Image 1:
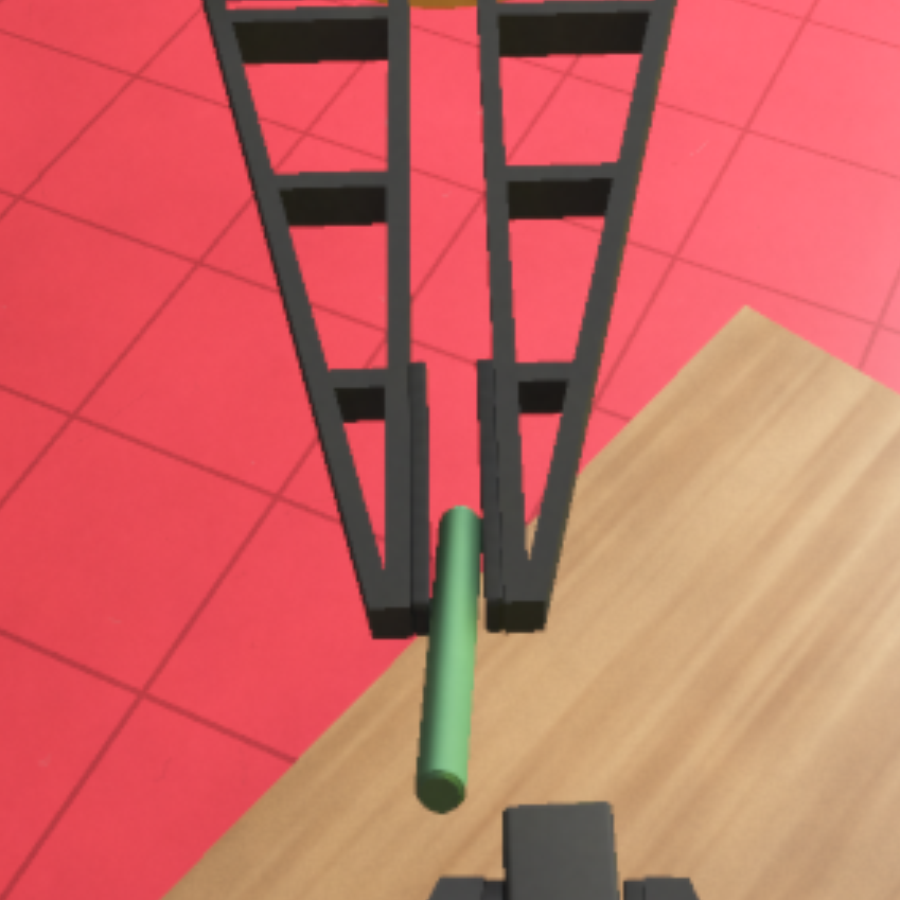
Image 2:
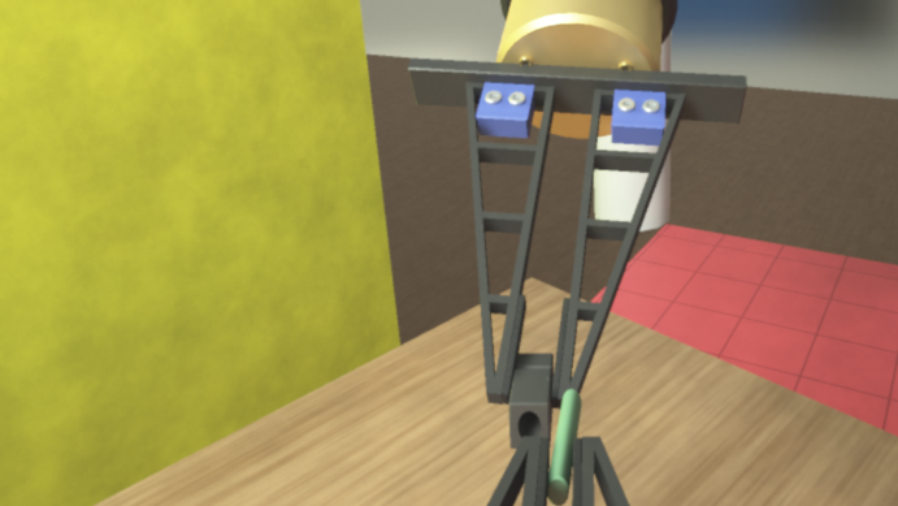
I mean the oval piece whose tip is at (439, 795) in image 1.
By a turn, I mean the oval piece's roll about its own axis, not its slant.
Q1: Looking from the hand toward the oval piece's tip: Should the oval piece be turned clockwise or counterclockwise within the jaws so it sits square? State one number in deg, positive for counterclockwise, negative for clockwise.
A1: 0
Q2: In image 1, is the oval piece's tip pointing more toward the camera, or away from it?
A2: Toward
